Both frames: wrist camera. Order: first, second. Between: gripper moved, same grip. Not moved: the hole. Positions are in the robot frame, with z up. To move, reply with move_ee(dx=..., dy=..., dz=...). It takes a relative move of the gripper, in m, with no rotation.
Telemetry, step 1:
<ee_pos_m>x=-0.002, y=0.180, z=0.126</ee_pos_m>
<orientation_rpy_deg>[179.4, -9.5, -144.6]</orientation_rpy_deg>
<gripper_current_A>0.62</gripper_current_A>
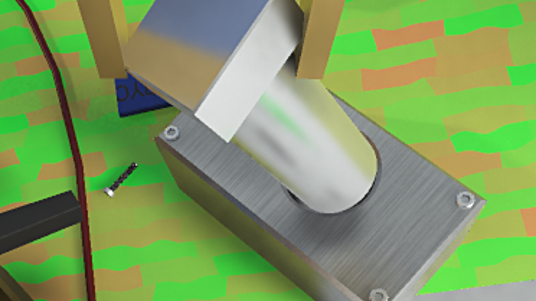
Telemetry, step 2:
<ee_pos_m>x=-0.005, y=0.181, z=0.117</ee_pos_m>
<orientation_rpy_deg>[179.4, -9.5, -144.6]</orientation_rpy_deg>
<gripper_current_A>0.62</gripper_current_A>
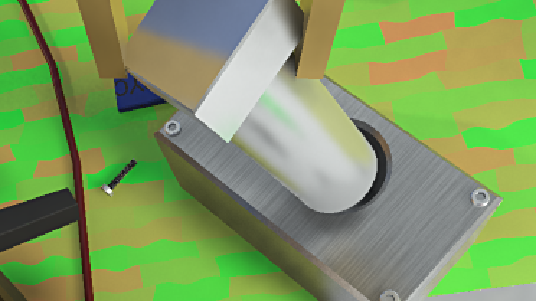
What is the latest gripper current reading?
0.62 A
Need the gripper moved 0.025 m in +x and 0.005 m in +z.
move_ee(dx=0.025, dy=0.000, dz=0.005)
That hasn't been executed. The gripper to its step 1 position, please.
move_ee(dx=0.003, dy=-0.001, dz=0.009)
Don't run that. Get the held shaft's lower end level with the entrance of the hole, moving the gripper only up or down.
move_ee(dx=0.000, dy=0.000, dz=-0.009)
